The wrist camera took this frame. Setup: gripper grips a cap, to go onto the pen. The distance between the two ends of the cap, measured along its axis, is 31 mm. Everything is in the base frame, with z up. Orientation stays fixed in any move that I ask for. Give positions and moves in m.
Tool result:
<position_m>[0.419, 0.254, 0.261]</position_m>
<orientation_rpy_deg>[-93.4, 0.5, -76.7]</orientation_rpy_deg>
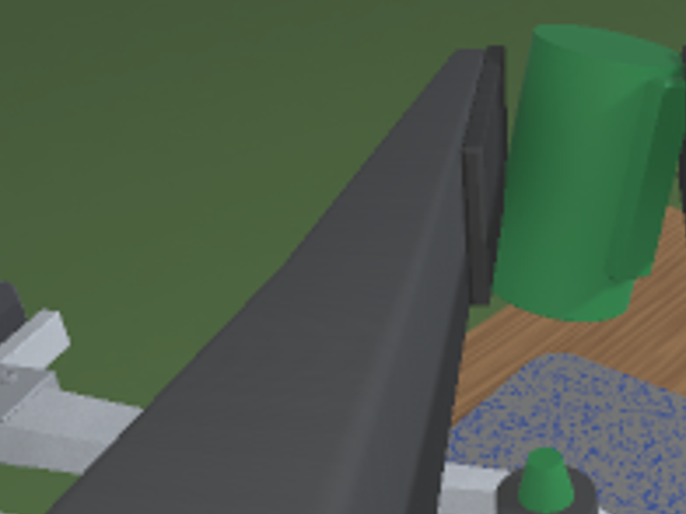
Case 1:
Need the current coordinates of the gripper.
[0.419, 0.254, 0.261]
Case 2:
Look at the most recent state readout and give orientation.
[-93.4, 0.5, -76.7]
